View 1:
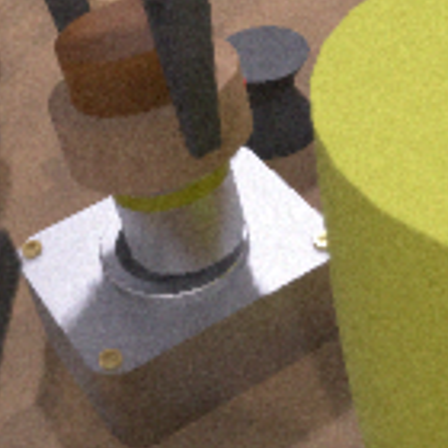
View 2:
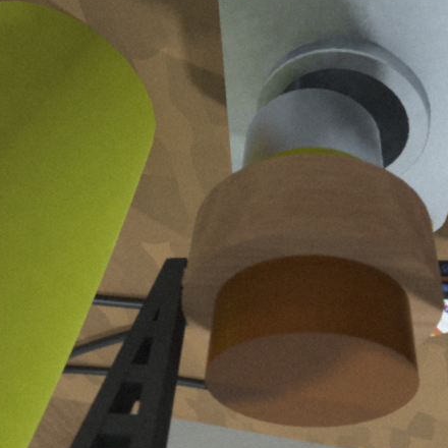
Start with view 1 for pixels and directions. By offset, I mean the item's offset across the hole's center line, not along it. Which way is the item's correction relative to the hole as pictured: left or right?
Left
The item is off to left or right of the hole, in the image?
Right
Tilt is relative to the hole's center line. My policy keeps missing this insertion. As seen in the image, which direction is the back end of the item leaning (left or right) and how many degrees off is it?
Left, 3.9 degrees
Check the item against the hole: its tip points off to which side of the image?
Right
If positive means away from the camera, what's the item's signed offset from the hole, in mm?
-4.6 mm
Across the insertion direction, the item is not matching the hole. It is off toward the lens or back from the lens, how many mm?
Toward the lens, 4.6 mm.
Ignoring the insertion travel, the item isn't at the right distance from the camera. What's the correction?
Move it farther from the camera.
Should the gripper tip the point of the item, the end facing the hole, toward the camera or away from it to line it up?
Away from it
